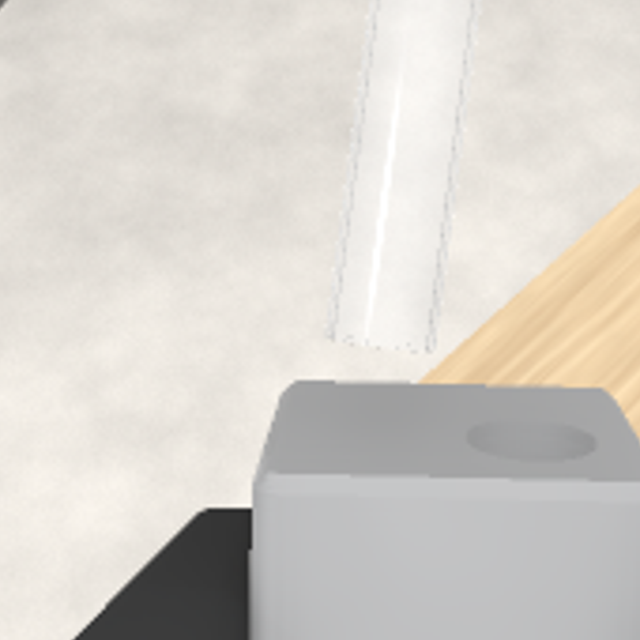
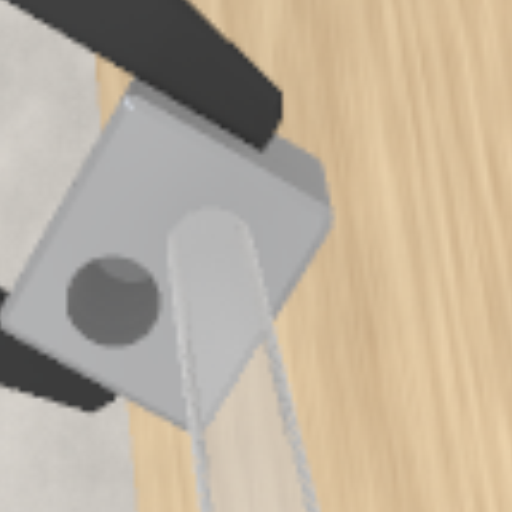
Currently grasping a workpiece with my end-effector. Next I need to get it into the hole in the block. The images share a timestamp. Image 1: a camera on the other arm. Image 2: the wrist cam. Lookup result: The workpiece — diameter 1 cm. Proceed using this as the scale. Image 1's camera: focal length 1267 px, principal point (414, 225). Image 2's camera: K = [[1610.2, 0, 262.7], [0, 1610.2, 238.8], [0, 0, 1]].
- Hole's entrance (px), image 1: (530, 439)
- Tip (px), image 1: (380, 344)
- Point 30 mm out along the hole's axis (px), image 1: (546, 89)
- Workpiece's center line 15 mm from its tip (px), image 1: (401, 178)
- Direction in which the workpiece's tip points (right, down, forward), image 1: [-0.13, 0.99, -0.04]
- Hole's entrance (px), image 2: (113, 302)
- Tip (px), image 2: (210, 247)
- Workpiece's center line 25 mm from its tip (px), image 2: (229, 350)
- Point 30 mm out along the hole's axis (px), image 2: (87, 383)
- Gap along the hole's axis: 6.6 mm
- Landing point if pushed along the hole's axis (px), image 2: (211, 234)
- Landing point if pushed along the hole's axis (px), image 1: (378, 415)
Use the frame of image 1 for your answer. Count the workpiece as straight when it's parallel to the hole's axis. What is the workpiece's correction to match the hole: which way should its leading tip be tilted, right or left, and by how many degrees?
Right, 5 degrees
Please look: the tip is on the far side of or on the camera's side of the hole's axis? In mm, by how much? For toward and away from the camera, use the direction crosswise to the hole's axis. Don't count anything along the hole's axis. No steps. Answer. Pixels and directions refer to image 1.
5.2 mm to the far side
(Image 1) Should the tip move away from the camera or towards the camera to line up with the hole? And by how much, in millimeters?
5.2 mm towards
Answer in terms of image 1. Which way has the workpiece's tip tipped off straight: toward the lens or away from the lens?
Toward the lens, by 11°.
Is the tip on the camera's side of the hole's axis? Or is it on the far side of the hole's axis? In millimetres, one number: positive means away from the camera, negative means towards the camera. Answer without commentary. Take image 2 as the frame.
-10.9
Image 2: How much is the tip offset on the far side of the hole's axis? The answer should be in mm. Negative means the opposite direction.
-10.9
